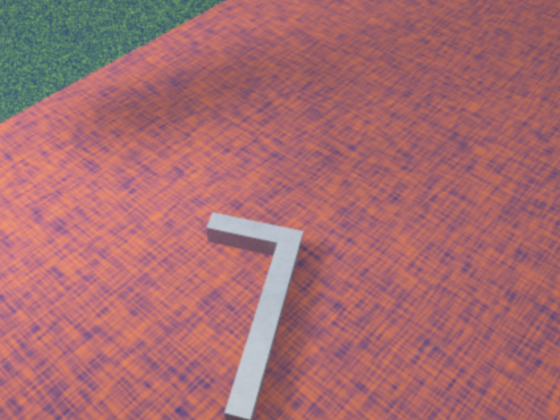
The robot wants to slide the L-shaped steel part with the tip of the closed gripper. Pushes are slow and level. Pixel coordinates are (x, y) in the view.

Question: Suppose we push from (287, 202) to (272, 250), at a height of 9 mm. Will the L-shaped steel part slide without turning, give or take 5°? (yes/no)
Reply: yes
